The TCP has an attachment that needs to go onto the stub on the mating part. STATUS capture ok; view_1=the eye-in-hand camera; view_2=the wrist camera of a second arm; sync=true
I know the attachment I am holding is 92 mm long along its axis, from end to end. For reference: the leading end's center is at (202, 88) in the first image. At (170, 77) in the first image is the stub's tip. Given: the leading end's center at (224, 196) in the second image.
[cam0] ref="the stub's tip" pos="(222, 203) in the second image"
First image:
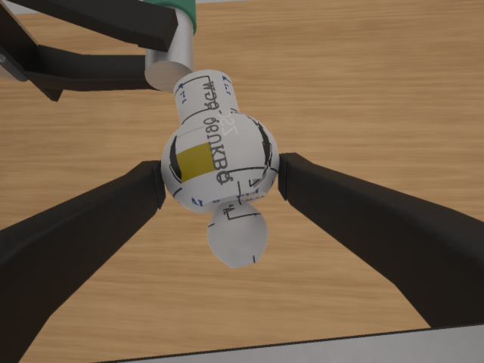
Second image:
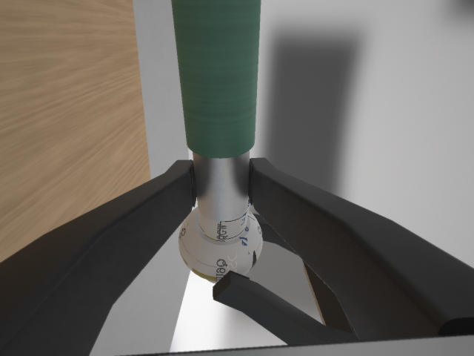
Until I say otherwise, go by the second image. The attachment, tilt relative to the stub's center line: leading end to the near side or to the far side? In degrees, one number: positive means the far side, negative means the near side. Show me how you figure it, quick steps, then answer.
Leading end at (224, 196)
50 mm back along its center line: (220, 244)
If it were straight, that would be at (226, 253)
The difference has a component of 9.0 px to the far side
At about 1.11 px/mm, that's 9.0 / 1.11 = 8.1 mm
Its tail end leans asin(8.1 / 50) = 9° that way, so its leading end points to the near side
=> -9

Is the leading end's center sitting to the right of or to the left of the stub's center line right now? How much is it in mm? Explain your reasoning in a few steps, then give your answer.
Leading end at (224, 196), stub at (222, 203)
Gap along the axis ≈ 8.7 mm
Pushed straight on, it lands at (224, 184)
Its miss has a component of 2.2 px right
Scale that way ≈ 1.84 px/mm
Offset = 2.2 / 1.84 = 1.2 mm
=> 1.2 mm right

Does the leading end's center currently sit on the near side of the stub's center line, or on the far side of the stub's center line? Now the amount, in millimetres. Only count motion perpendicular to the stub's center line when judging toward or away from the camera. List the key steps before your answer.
The second image: leading end at (224, 196), stub at (222, 203)
The first image: leading end at (202, 88), stub at (170, 77)
Let g be the gap along the axis, d the offset away from the second image's camera, and s the offset to the right in the second image
s ≈ 1.2 mm
In the second image it looks -4.3 mm out along the axis: 0.77 g - 0.64 d = -4.3
In the first image it looks 16.6 mm across the axis (right is positive): 0.97 d - 0.23 s = 16.6
Solving: g = 8.9 mm, d = 17.4 mm
=> 17.4 mm to the far side

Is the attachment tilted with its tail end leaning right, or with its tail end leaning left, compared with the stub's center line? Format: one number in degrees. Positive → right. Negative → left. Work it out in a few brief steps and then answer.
Leading end at (224, 196)
50 mm back along its center line: (220, 244)
If it were straight, that would be at (226, 253)
The difference has a component of 5.6 px left
At about 1.44 px/mm, that's 5.6 / 1.44 = 3.9 mm
Its tail end leans asin(3.9 / 50) = 4° that way, so its leading end points right
=> -4
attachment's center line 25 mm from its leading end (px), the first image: (213, 131)
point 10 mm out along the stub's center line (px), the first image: (170, 93)
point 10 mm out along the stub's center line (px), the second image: (223, 218)
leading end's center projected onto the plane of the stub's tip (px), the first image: (202, 74)

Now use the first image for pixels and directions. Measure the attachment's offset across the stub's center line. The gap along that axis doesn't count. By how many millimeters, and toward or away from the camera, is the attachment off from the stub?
4.0 mm toward the camera.

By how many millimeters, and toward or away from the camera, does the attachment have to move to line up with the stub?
4.0 mm away from the camera.
